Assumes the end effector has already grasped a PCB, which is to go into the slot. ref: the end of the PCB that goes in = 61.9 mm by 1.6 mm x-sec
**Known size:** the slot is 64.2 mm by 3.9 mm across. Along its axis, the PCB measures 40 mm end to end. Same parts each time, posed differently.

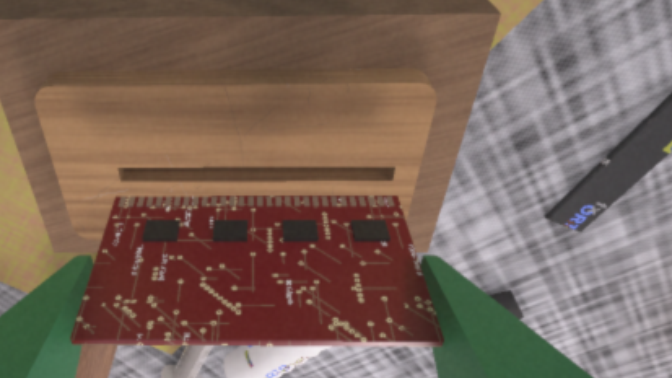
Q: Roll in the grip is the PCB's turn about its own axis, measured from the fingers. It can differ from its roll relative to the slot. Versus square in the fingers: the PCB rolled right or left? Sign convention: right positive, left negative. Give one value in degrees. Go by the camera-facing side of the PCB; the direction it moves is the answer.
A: 0
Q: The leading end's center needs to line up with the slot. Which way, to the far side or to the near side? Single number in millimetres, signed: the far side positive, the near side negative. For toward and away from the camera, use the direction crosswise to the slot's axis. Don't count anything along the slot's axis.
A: 0.0
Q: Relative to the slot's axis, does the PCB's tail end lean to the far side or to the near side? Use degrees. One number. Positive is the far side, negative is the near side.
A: 0
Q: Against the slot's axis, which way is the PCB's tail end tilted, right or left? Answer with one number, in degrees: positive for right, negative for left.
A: 0
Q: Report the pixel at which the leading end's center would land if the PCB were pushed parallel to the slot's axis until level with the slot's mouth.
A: (255, 174)

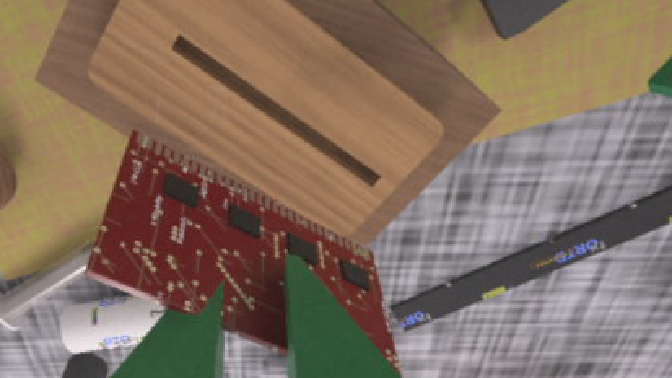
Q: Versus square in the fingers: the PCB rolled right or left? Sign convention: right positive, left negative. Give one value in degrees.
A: 32
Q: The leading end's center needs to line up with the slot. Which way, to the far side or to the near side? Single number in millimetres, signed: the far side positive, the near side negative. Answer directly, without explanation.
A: -7.0
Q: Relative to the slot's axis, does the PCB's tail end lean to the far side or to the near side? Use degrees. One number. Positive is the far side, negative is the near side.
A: 8
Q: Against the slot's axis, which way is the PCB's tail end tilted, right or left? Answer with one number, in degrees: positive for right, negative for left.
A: -1
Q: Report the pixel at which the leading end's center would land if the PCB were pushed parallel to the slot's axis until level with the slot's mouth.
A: (260, 145)

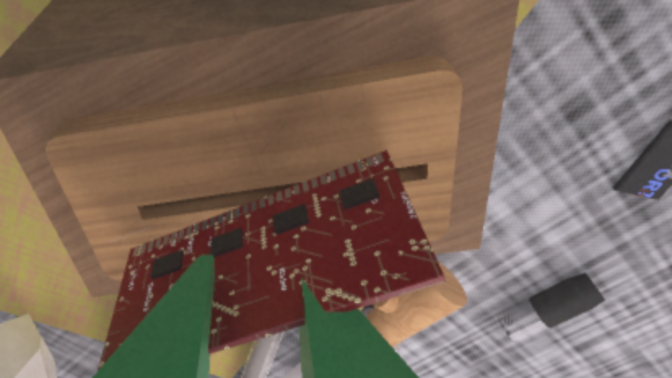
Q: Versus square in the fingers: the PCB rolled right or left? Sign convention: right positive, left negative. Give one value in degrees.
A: -24
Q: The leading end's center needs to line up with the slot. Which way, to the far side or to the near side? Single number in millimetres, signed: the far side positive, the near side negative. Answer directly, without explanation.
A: -2.0
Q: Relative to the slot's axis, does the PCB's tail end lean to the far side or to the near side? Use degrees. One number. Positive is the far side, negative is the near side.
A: -3
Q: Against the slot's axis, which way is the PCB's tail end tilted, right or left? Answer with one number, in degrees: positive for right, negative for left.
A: 1
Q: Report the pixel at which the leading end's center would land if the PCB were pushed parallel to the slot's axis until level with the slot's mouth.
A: (251, 201)

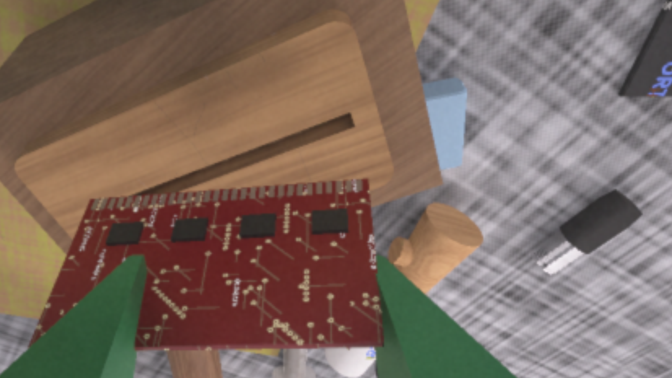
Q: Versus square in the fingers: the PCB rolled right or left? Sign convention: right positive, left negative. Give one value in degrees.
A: -9
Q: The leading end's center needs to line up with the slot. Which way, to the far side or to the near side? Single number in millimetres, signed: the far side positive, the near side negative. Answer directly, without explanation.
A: 2.6
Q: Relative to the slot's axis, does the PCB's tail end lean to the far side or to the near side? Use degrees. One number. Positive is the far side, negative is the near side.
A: 5
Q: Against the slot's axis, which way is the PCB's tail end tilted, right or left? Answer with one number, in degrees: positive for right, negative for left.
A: -4
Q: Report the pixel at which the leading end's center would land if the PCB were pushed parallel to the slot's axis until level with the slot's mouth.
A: (225, 159)

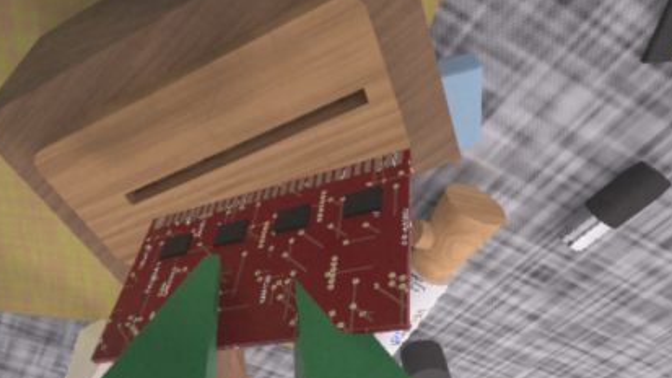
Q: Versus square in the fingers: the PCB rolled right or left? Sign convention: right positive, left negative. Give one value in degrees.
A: -28
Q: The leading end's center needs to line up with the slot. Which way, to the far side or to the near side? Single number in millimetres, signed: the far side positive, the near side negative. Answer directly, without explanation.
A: 0.7
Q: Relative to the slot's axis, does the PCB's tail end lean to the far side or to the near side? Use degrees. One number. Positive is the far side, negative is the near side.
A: 6
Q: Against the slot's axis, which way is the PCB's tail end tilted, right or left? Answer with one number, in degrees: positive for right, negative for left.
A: -11
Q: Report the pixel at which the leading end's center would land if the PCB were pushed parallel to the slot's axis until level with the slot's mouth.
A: (265, 150)

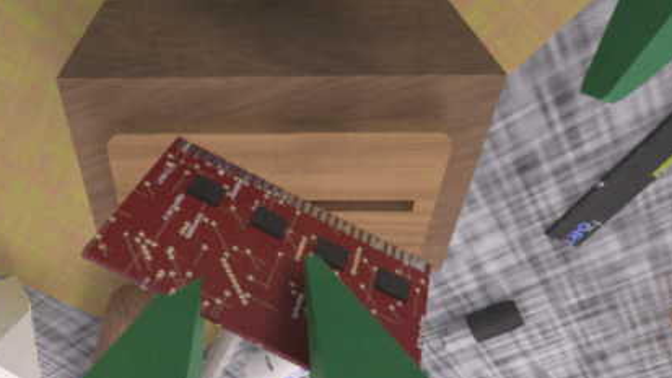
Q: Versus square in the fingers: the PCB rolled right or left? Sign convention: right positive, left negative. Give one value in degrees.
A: 21
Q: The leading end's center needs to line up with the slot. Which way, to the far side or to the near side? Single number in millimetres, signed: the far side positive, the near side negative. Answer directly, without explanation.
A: 16.1
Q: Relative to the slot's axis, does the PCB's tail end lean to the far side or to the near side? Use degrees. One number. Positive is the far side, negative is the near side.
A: -3
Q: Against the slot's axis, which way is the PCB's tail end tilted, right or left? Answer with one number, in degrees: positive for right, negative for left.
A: -17
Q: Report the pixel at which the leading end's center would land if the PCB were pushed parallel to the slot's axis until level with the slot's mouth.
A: (298, 152)

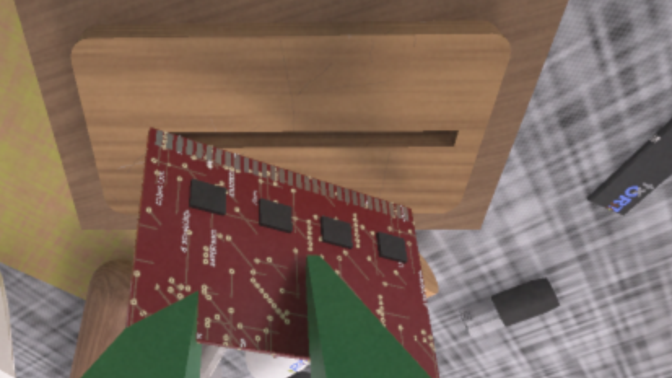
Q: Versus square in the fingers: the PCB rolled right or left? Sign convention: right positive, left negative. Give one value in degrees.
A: 26
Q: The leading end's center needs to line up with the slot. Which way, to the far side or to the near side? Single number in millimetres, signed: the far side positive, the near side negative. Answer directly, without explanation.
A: -2.9
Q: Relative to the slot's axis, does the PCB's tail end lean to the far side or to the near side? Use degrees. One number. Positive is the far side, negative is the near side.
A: 18
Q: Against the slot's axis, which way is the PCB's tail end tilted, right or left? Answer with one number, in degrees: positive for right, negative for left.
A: -2
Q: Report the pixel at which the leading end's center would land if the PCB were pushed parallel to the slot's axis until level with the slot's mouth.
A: (290, 153)

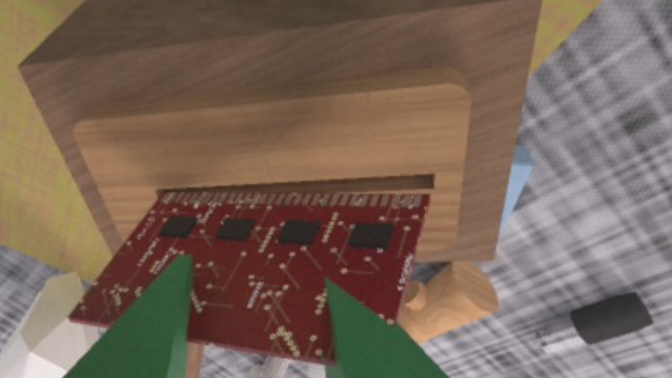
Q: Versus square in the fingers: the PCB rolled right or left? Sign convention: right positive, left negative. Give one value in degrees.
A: -17
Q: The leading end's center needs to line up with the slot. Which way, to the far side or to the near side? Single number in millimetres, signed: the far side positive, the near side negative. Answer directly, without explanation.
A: 3.3
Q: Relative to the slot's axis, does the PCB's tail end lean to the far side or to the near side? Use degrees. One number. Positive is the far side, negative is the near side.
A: 4
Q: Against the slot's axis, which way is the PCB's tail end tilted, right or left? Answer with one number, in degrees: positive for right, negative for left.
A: -12
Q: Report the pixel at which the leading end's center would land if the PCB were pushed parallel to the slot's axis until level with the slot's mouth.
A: (284, 176)
